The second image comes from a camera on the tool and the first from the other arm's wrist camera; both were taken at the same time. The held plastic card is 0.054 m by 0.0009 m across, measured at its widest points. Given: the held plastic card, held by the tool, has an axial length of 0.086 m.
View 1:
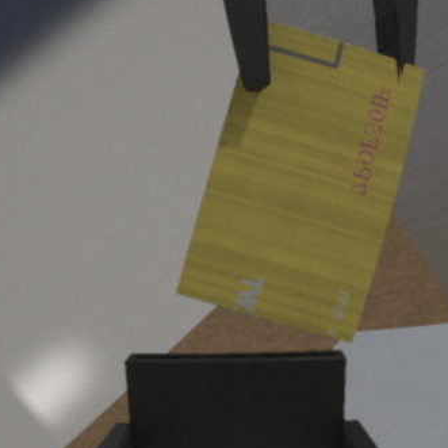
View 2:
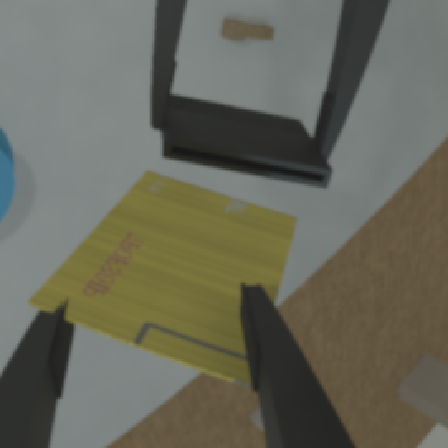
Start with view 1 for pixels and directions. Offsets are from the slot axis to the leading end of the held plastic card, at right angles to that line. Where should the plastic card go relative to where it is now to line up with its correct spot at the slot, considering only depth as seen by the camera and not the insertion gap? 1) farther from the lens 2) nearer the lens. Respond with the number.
2

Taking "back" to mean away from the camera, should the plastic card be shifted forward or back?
forward

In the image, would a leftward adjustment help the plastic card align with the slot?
Yes

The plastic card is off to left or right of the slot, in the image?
Right

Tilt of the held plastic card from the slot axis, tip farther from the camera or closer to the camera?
closer

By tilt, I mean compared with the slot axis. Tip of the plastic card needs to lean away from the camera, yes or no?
Yes

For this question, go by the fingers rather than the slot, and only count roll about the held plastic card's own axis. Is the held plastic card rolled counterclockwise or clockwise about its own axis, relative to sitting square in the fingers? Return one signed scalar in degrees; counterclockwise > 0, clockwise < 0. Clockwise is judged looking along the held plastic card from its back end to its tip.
-15

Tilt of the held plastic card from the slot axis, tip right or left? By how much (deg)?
18° left

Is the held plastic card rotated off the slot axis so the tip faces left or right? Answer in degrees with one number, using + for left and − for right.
18
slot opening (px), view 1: (235, 356)
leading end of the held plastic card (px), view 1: (264, 318)
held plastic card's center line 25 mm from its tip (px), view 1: (289, 236)
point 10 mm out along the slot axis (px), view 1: (234, 321)
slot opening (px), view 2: (249, 164)
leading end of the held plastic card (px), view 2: (221, 194)
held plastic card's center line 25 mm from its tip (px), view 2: (203, 227)
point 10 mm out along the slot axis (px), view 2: (253, 176)
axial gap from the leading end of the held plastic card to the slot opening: 8.3 mm
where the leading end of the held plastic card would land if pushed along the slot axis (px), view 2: (219, 184)
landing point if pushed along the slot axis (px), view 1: (265, 346)

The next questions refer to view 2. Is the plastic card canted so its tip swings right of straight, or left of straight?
Right

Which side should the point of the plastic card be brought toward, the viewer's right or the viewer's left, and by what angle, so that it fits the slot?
The viewer's left, 17°
